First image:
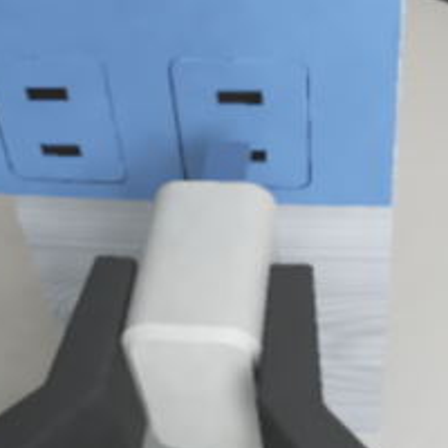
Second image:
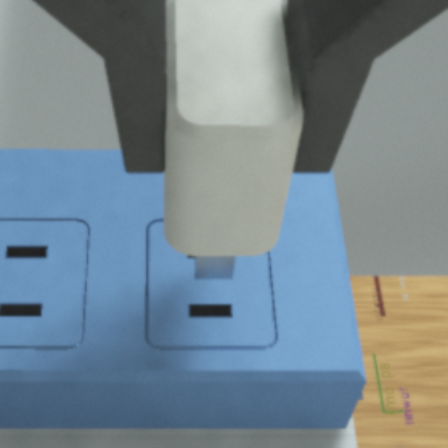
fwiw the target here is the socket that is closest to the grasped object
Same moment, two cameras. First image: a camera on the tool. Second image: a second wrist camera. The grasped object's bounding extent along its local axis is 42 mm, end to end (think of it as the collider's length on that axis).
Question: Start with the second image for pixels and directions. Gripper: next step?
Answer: It's lined up and straight, so push it straight in.
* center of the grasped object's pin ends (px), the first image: (233, 173)
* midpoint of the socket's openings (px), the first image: (242, 127)
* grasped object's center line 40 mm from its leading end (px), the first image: (202, 385)
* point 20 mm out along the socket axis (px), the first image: (228, 212)
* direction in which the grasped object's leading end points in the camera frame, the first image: [0.01, -0.60, 0.80]
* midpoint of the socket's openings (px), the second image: (209, 280)
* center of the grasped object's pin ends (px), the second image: (211, 245)
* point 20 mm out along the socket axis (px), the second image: (215, 211)
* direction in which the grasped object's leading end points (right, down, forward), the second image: [-0.01, 0.59, 0.81]
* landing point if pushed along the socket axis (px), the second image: (208, 282)
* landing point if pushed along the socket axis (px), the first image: (241, 129)
